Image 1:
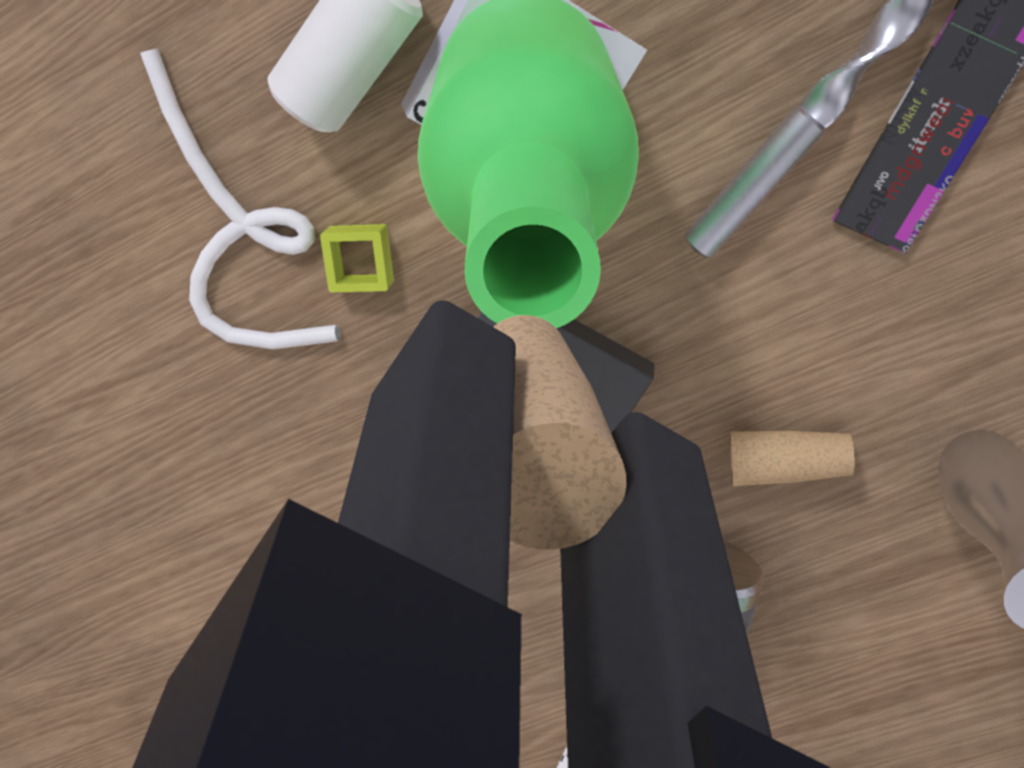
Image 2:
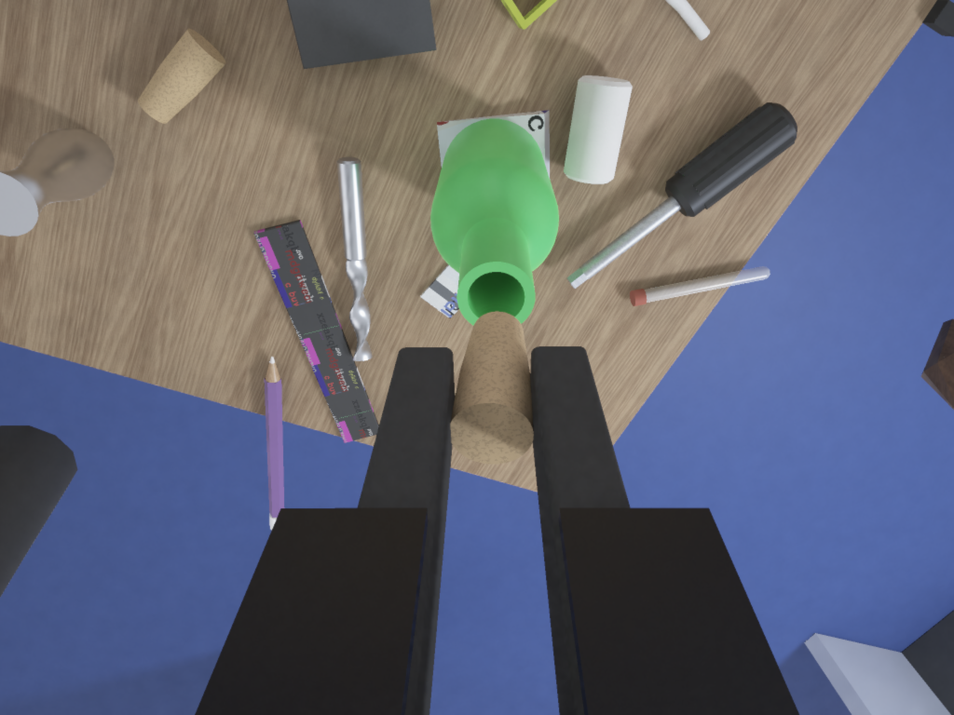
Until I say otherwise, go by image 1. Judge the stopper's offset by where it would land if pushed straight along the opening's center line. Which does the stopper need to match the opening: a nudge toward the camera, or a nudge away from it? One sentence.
It needs a nudge toward the camera.
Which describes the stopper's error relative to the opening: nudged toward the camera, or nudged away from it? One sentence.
It's nudged away from the camera.
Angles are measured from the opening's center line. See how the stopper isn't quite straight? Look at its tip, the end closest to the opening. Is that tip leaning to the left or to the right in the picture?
Left
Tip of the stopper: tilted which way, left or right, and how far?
5° to the left
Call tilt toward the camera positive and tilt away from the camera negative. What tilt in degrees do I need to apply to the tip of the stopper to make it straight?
+2°
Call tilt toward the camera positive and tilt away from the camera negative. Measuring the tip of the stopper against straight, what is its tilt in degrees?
-2°
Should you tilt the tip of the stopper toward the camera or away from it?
toward
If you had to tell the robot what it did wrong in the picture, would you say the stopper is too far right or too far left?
I'd say it's too far left.
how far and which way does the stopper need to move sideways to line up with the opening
2.1 mm right
